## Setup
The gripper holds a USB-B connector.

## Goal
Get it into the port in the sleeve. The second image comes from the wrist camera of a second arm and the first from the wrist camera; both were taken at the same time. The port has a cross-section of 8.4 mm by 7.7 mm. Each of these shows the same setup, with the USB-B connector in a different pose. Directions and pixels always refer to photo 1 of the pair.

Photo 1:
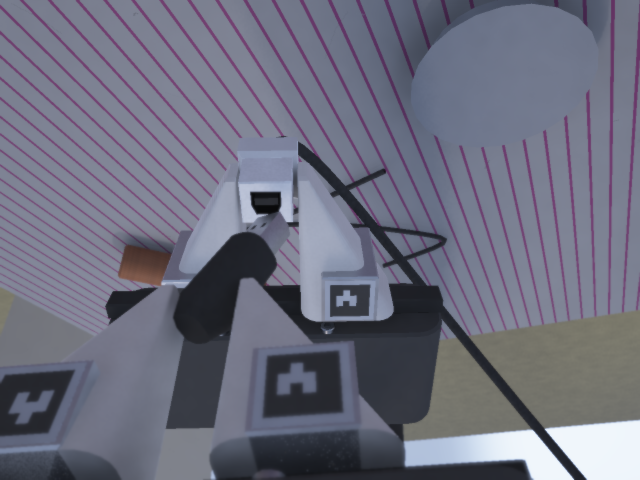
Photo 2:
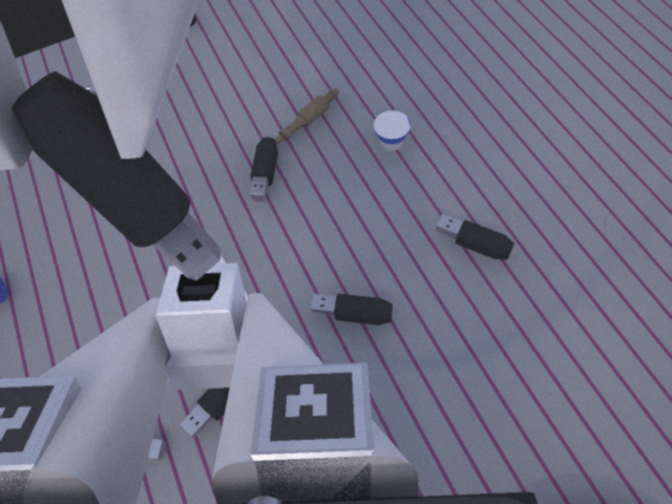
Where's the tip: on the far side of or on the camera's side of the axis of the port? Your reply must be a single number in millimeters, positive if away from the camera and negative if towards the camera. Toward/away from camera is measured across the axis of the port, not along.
+1
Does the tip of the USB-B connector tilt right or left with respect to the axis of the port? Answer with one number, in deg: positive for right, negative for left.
+25
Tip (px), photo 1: (276, 225)
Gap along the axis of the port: 8 mm

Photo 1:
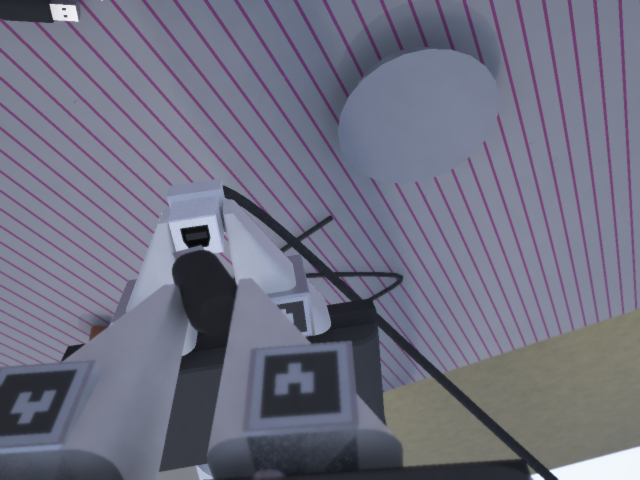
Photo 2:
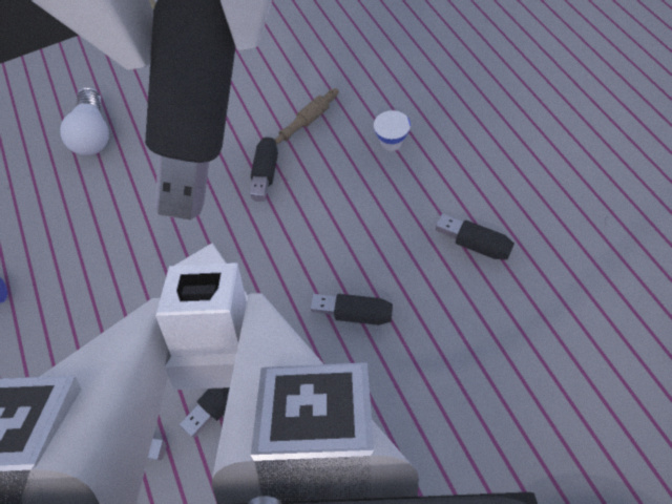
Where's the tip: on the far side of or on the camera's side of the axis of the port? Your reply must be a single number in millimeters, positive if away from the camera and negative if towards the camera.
-2
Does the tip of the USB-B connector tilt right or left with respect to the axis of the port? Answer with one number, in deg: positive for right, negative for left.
-11
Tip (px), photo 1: (189, 260)
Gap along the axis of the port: 17 mm
